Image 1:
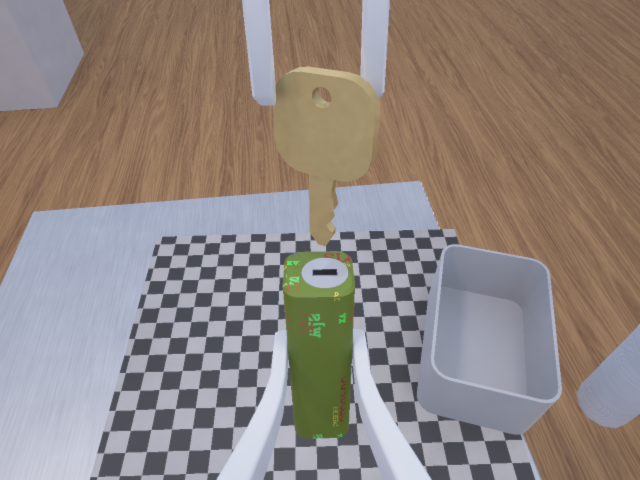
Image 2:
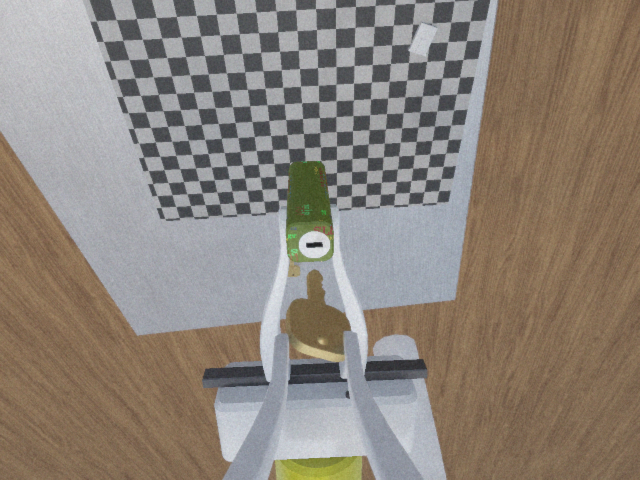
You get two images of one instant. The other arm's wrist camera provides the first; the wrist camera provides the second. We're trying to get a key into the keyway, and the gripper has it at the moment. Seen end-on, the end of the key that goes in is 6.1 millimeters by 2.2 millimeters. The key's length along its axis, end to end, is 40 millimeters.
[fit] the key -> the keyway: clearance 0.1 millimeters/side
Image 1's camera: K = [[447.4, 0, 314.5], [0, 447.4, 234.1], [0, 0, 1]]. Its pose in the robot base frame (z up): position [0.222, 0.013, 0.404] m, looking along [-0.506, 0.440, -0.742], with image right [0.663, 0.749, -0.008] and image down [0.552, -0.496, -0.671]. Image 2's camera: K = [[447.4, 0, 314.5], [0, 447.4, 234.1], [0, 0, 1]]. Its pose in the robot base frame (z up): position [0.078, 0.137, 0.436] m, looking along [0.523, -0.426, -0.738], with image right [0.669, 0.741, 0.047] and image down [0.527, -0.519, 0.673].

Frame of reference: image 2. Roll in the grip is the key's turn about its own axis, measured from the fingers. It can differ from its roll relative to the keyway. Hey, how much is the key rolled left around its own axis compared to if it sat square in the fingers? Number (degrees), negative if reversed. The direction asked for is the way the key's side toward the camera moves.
-25
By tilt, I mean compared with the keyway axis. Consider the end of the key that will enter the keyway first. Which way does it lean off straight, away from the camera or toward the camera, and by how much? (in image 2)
Toward the camera, 2°
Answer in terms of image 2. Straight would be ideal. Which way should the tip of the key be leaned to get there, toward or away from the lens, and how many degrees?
Away from the lens, 2°
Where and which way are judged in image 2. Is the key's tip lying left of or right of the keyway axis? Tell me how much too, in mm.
0.4 mm left
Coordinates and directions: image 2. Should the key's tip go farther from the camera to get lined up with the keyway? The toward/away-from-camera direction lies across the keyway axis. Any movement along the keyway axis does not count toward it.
no
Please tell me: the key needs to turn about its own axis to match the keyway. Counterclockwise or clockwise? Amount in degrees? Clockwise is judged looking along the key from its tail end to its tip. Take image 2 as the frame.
25° counterclockwise
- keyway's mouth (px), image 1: (324, 272)
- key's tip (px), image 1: (323, 242)
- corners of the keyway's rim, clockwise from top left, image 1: (312, 269), (337, 269), (337, 275), (312, 275)
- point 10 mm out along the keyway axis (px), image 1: (324, 241)
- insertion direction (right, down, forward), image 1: [0.02, 0.81, 0.58]
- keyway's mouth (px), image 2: (314, 244)
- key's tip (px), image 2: (314, 272)
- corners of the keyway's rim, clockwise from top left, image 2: (306, 242), (322, 241), (322, 247), (306, 248)
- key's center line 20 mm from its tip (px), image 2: (317, 308)
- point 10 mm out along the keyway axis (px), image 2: (315, 259)
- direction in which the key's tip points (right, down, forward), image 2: [-0.05, -0.53, 0.85]
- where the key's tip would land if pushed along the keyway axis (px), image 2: (313, 253)
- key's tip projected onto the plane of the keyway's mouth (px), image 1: (324, 282)
